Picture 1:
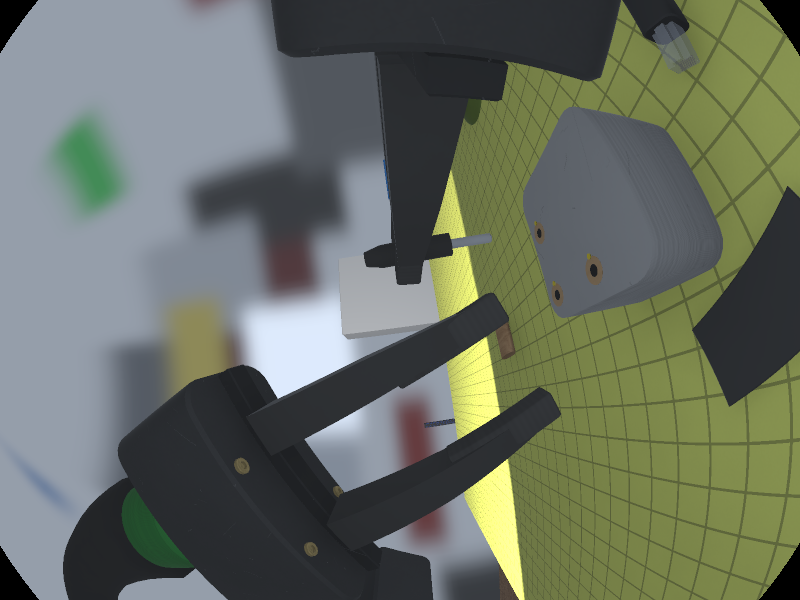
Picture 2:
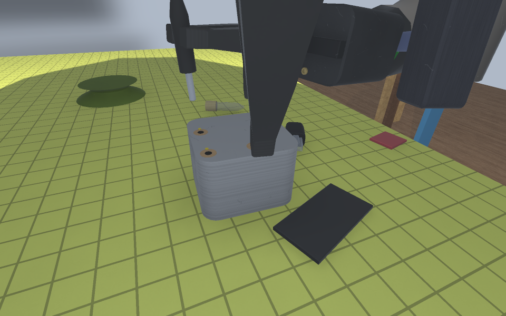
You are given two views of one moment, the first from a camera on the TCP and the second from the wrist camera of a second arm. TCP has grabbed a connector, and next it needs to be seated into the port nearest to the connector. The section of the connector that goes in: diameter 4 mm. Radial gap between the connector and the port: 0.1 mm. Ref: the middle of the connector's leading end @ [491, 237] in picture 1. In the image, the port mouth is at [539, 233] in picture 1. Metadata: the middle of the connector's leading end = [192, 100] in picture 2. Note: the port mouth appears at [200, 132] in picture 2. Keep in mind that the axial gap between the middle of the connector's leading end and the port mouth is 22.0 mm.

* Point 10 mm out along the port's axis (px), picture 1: [519, 234]
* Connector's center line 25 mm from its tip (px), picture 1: [433, 247]
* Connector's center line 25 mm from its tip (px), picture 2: [186, 58]
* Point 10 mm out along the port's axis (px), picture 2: [199, 118]
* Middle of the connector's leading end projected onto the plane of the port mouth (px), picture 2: [196, 132]
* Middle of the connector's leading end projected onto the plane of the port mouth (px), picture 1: [536, 233]
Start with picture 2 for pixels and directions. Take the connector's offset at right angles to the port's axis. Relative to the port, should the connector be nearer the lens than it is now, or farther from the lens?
Nearer
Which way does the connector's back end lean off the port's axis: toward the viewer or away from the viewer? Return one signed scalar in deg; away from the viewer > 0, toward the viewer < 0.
-2
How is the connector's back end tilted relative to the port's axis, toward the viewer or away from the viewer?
Toward
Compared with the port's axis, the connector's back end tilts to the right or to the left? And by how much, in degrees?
Left, 3°
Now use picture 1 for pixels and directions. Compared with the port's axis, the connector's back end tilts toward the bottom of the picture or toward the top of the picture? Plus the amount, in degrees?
Down, 3°
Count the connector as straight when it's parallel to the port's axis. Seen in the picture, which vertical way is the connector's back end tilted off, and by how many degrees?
Down, 3°
